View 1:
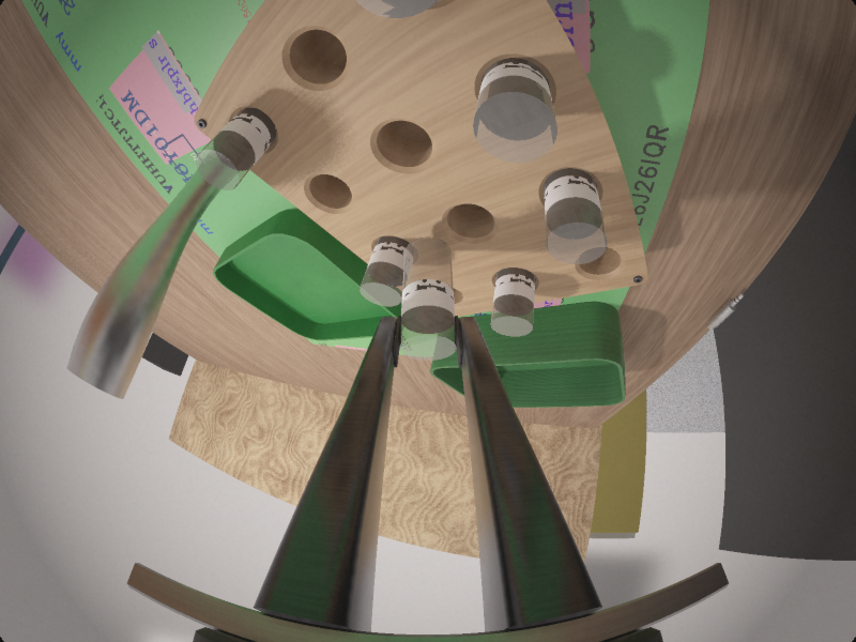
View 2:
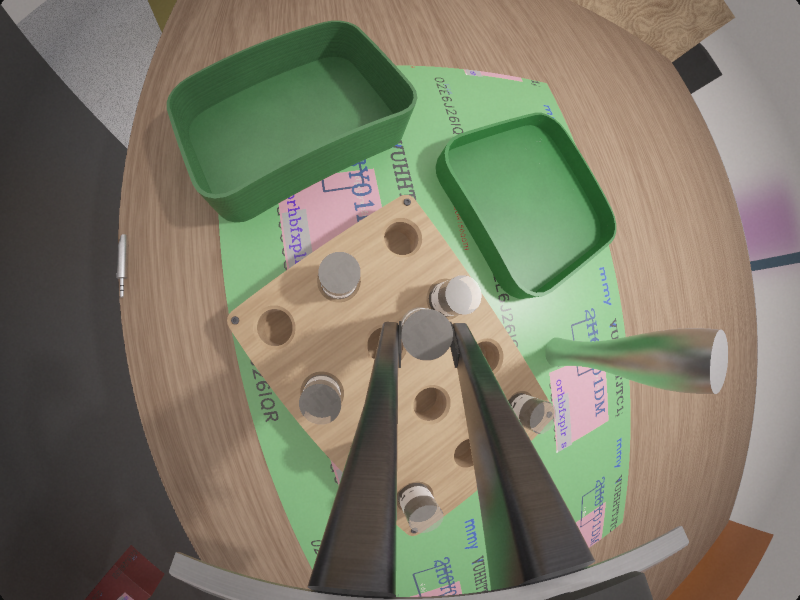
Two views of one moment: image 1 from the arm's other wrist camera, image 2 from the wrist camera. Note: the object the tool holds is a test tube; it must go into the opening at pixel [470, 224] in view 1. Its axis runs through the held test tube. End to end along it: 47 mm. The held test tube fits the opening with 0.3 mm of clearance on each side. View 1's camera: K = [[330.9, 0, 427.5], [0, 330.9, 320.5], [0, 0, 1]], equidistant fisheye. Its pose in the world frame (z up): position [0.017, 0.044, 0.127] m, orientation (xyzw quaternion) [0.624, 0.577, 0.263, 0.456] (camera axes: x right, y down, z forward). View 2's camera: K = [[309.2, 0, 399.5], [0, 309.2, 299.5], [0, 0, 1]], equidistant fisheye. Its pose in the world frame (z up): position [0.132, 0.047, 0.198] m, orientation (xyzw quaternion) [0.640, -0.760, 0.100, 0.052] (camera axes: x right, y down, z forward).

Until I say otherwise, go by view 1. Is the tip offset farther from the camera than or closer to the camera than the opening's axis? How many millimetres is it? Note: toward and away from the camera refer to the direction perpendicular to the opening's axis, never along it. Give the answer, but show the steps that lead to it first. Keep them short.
Tip at (427, 252), opening at (470, 224)
Gap along the axis ≈ 9.6 mm
Pushed straight in, it lands at (432, 236)
Its miss has a component of 19.3 px farther from the camera
Scale that way ≈ 1.53 px/mm
Offset = 19.3 / 1.53 = 12.6 mm
So: 12.6 mm farther

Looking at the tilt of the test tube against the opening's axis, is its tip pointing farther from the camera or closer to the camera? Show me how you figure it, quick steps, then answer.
If it were straight, the test tube would be seen about 52° from end-on
It's seen about 46° from end-on
Its tail end leans 52 - 46 = 6° closer to the camera, so its tip points farther from the camera
So: farther

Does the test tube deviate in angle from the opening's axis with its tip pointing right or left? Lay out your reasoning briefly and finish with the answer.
Tip at (427, 252)
30 mm back along its center line: (427, 309)
If it were straight, that would be at (412, 311)
The difference has a component of 14.7 px right
At about 2.6 px/mm, that's 14.7 / 2.6 = 5.7 mm
Its tail end leans asin(5.7 / 30) = 11° that way, so its tip points left
So: left
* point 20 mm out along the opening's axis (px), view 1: (463, 261)
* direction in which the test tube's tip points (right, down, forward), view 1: [0.00, -0.85, 0.53]
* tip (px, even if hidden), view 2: (419, 326)
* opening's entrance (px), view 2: (386, 345)
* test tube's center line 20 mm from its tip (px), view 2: (422, 329)
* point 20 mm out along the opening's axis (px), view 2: (392, 347)
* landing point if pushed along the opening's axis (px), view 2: (414, 326)

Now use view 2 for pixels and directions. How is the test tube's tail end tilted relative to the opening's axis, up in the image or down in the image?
down

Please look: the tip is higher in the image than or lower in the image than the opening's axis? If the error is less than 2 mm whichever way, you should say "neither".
higher

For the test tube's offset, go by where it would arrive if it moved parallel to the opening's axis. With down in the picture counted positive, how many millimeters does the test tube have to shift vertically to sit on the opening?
10.8 mm

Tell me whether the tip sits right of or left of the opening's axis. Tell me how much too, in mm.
16.4 mm right

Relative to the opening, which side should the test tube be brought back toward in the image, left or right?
Left
